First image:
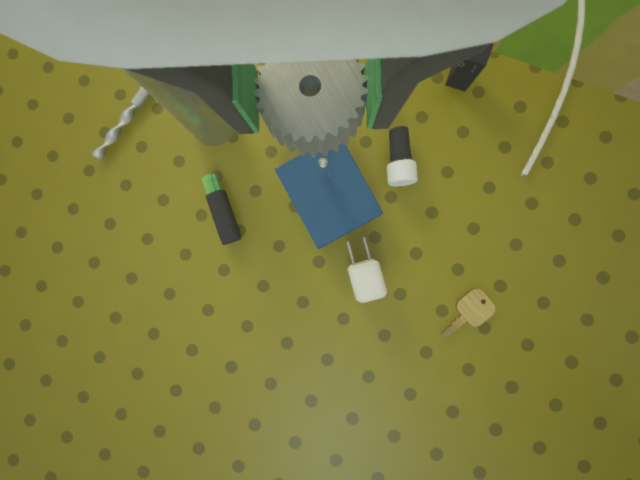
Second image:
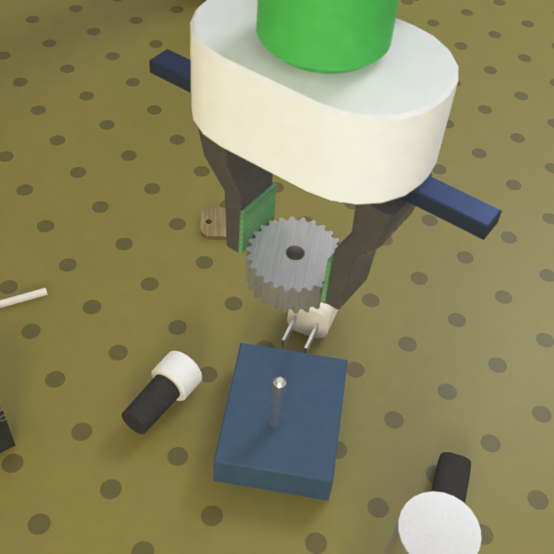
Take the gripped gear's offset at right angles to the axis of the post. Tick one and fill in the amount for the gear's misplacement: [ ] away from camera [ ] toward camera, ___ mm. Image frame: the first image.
Toward camera, 2.3 mm

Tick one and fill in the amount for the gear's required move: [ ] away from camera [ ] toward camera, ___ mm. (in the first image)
Away from camera, 2.3 mm

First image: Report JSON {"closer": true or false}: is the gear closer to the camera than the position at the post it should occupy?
{"closer": true}

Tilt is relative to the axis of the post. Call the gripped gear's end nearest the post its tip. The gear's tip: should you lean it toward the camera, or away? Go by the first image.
away

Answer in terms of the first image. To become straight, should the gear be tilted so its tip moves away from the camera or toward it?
It should be tilted so its tip moves away from the camera.

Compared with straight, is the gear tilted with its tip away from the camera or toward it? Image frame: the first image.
It's tilted with its tip toward the camera.
